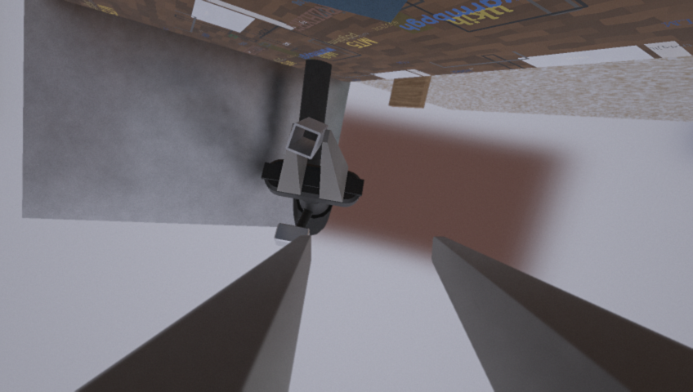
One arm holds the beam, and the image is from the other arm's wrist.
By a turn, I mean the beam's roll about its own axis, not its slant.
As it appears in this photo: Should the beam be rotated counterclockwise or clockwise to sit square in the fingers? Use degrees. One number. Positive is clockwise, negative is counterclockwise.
-12

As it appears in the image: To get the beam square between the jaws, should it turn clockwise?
No

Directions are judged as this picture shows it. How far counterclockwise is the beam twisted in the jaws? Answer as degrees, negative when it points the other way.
-12

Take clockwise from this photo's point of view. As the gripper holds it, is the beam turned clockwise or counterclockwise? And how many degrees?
Clockwise, 12°
